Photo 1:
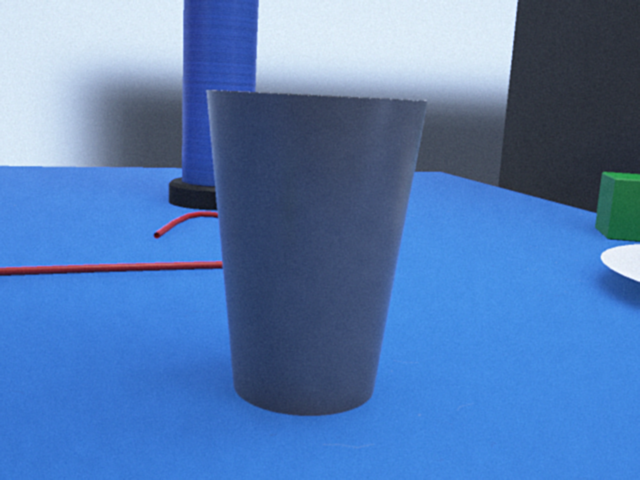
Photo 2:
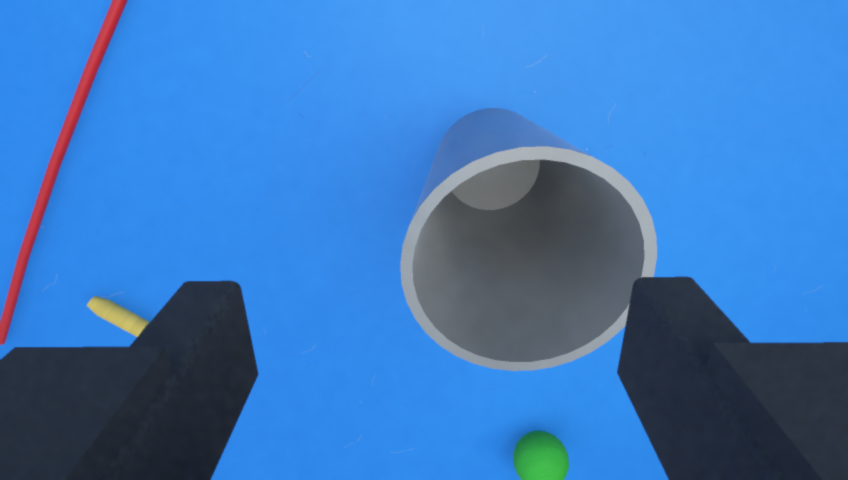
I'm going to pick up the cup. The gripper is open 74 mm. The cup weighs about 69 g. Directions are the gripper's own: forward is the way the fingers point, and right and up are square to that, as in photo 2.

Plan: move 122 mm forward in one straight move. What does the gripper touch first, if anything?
The cup
